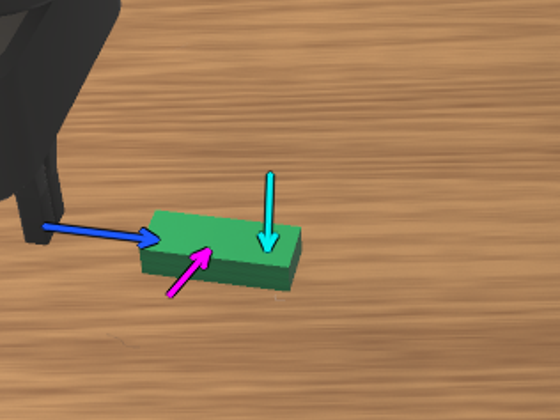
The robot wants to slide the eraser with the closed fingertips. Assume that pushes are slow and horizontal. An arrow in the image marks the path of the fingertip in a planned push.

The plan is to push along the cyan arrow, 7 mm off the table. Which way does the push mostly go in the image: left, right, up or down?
down

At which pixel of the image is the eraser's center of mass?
(221, 250)

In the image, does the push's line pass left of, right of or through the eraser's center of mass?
Right of it

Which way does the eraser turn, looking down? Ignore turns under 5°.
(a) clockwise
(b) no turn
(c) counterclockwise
a
